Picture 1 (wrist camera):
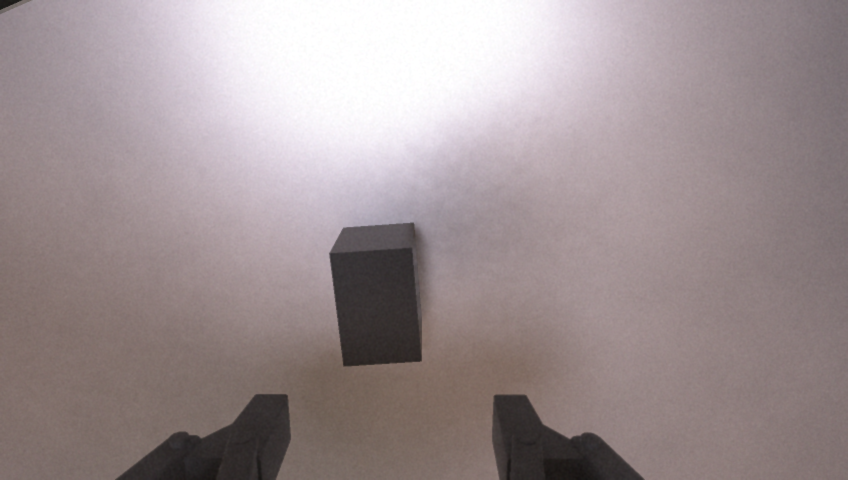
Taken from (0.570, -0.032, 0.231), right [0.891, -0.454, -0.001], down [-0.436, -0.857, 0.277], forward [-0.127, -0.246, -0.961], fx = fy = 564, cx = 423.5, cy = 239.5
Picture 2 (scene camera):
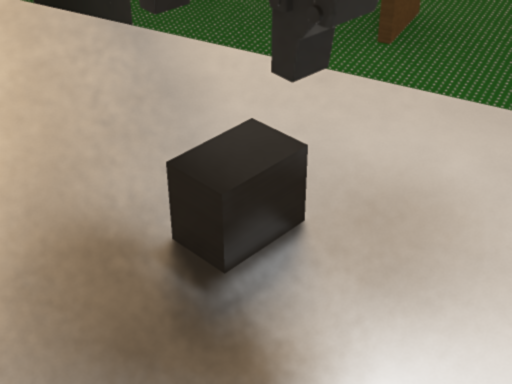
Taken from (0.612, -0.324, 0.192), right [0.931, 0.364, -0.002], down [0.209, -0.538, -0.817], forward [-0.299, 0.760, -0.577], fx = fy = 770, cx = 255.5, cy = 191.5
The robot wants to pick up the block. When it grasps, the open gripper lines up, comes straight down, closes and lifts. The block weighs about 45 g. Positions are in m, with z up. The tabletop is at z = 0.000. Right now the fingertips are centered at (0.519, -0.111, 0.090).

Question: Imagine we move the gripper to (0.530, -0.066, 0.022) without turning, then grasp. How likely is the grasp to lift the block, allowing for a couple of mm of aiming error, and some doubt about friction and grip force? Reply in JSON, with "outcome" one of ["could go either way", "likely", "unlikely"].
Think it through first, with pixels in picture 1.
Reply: Open fingertips: (296, 210) and (448, 211)
Their height above the table: 0.022 m
Way in: clear.
Between the pads: nothing. They close 0.002 m to the side of it.
Answer: {"outcome": "unlikely"}

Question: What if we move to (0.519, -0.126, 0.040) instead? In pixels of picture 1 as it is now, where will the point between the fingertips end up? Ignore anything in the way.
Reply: (417, 373)

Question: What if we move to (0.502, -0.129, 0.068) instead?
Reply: (375, 441)
